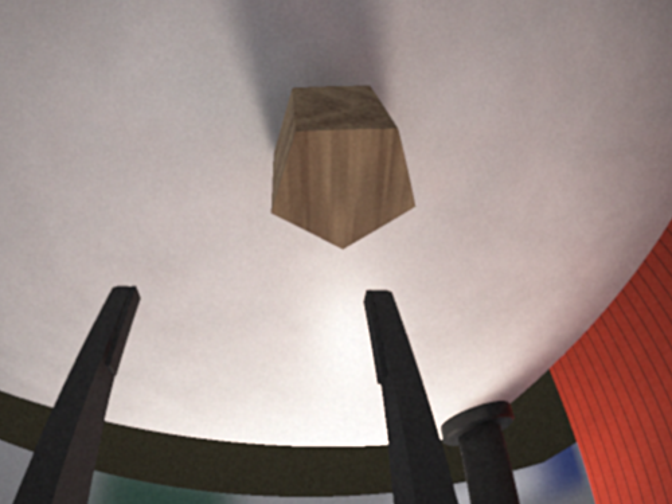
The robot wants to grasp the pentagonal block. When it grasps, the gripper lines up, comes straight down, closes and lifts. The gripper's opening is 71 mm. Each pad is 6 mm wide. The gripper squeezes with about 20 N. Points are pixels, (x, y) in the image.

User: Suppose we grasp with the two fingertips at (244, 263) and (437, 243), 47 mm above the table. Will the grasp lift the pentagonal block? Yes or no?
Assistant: No
